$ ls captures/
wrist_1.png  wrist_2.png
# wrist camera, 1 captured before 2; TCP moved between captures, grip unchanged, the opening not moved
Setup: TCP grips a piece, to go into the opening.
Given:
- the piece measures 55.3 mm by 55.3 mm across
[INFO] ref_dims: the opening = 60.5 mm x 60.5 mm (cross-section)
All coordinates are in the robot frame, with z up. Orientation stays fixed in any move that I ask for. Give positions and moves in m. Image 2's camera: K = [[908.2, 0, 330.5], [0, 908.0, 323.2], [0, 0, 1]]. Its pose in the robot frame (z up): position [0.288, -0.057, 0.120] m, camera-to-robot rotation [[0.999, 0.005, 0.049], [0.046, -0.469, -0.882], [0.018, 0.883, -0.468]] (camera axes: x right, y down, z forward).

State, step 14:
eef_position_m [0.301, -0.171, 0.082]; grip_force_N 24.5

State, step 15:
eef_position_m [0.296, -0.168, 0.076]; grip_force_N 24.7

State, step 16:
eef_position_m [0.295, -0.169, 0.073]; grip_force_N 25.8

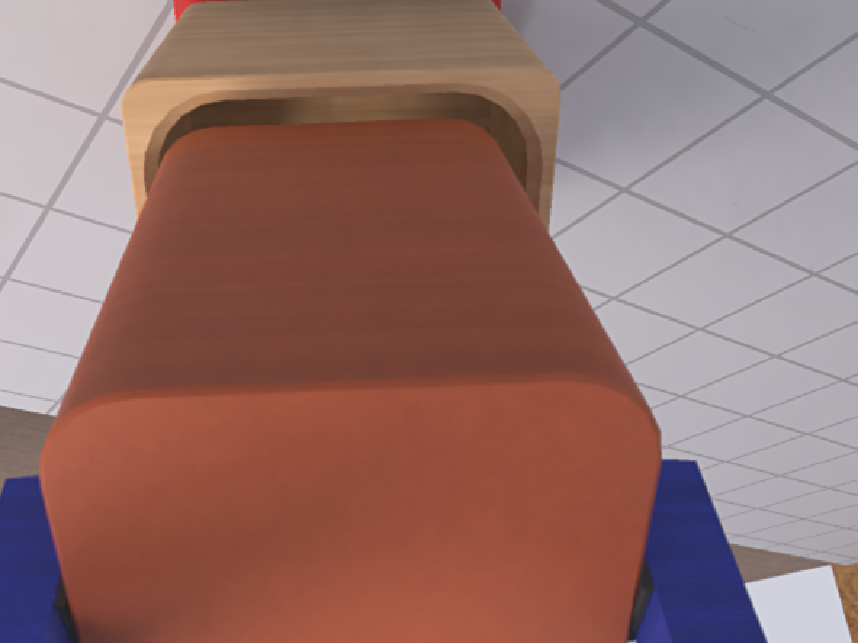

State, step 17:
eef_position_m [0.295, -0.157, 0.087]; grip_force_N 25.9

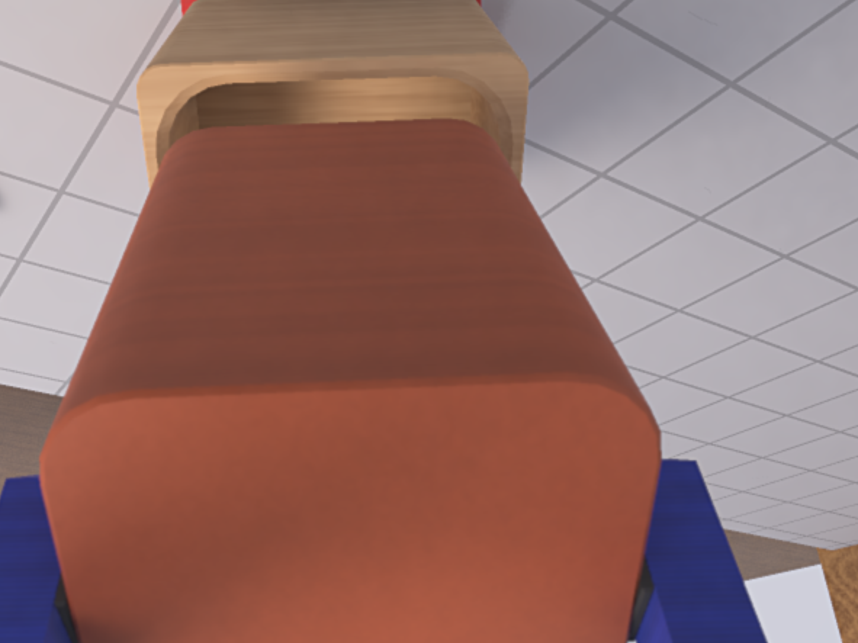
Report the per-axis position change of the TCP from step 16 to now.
[0.000, 0.012, 0.014]
